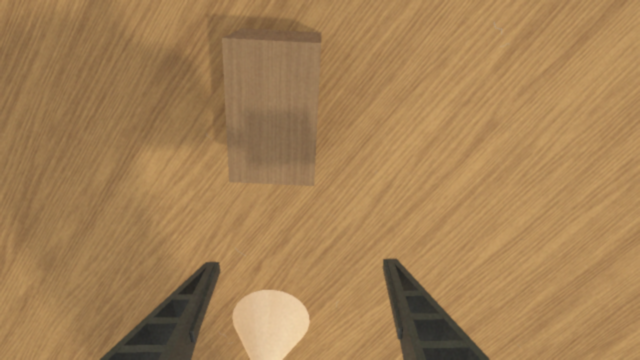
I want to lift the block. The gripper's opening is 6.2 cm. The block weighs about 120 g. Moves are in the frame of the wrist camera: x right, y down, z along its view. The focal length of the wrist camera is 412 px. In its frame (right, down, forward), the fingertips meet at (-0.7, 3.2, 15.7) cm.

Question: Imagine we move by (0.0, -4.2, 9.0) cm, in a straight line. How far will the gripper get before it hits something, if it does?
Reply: About 8.5 cm

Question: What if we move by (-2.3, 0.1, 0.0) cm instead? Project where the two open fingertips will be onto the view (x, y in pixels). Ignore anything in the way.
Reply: (159, 270) and (321, 267)

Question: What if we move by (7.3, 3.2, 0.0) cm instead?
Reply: (410, 349) and (573, 347)

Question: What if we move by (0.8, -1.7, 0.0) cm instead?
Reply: (241, 221) and (404, 218)

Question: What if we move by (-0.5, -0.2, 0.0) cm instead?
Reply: (207, 261) and (369, 258)

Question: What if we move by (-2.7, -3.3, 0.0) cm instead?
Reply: (149, 179) and (311, 175)

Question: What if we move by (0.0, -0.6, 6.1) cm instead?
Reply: (247, 231) and (364, 229)

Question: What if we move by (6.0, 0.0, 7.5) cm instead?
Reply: (358, 238) and (468, 236)

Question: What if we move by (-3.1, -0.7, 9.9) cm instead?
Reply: (208, 221) and (308, 219)
